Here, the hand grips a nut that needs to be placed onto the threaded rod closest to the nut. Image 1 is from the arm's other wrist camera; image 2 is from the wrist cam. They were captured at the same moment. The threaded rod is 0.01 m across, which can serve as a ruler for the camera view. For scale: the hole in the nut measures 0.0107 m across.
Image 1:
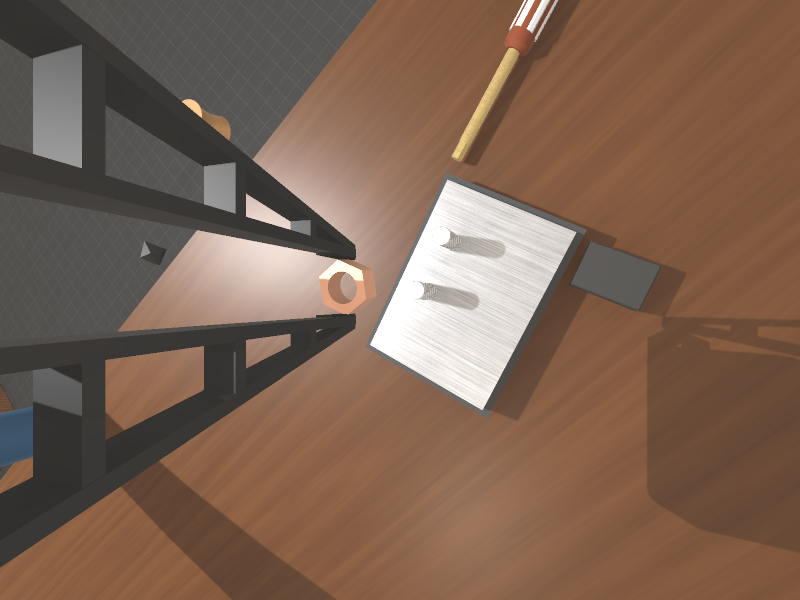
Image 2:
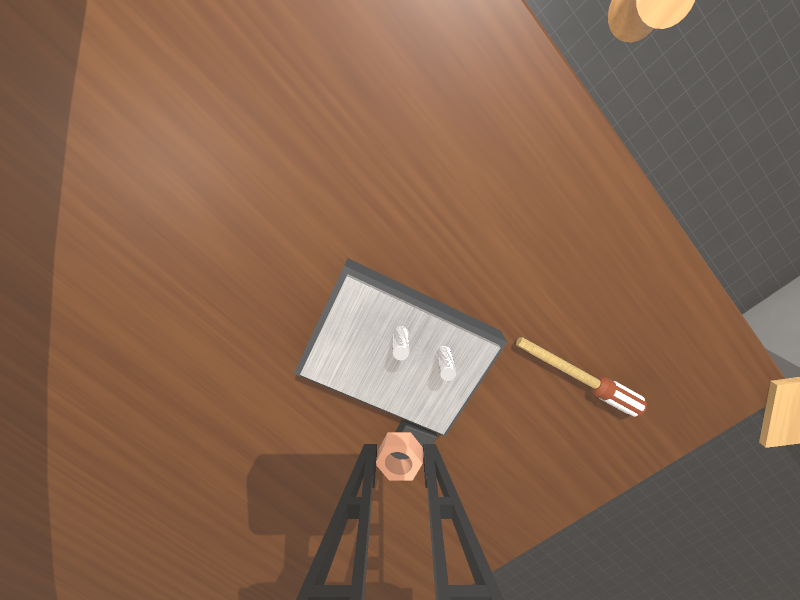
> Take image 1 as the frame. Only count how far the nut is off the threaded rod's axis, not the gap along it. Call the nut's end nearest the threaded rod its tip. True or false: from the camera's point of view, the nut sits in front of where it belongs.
True

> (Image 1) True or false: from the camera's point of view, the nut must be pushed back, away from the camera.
True

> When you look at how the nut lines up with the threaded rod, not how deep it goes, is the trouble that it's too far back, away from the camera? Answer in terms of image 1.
No

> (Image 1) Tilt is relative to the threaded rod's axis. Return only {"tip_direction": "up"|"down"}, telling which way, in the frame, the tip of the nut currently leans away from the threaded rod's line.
{"tip_direction": "up"}
